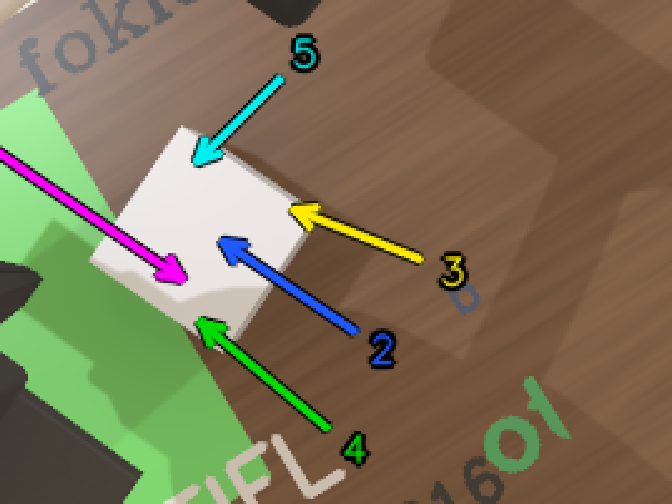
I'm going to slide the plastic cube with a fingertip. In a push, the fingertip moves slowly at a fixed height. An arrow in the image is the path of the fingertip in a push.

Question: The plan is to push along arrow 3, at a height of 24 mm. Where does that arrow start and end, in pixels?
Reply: From (419, 258) to (294, 209)

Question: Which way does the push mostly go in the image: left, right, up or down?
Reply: left

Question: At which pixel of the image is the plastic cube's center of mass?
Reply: (211, 236)

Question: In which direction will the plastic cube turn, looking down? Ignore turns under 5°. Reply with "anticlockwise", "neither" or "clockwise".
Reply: anticlockwise
